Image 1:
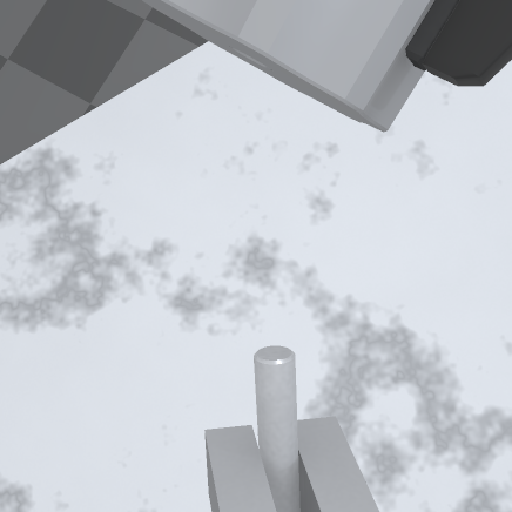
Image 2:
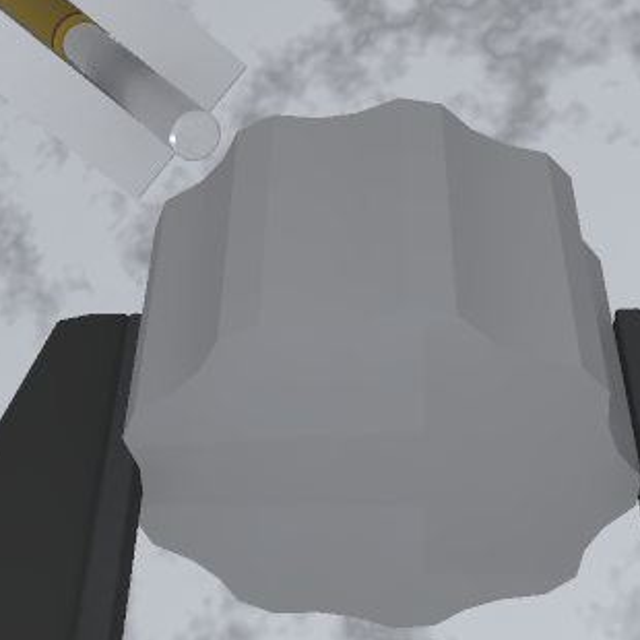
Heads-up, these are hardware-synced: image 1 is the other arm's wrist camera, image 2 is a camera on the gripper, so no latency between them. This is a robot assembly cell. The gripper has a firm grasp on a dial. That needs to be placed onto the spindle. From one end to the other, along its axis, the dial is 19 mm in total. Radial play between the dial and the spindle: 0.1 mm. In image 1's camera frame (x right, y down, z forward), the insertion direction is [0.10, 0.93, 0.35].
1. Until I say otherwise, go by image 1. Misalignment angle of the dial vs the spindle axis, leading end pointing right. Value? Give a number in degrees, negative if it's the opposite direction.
-33

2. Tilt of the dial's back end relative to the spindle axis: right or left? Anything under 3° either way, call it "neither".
Right

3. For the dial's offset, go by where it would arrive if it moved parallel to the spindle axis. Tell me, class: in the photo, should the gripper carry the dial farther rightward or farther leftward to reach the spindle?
It should carry it farther rightward.

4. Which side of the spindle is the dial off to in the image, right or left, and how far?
Left, 1.0 mm

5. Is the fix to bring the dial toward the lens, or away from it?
Toward the lens, 0.9 mm.

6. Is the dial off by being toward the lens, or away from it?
Away from the lens, 0.9 mm.

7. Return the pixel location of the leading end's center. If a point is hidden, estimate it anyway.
(251, 58)

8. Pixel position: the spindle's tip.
(274, 352)

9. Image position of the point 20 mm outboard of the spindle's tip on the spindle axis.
(266, 193)

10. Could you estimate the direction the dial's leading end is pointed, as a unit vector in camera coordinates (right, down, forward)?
[-0.46, 0.82, 0.33]

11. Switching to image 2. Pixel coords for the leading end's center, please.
(373, 268)

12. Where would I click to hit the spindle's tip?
(197, 137)

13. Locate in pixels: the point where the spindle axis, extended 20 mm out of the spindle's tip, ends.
(279, 205)

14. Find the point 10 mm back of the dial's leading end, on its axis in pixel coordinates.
(375, 372)

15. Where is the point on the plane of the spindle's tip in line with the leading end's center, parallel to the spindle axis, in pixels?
(209, 136)

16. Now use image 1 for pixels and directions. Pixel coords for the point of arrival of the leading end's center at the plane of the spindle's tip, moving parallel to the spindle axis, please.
(266, 350)

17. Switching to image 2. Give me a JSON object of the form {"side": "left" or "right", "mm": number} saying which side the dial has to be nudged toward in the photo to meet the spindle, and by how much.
{"side": "left", "mm": 1.3}

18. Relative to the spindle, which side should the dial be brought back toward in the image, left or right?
Left
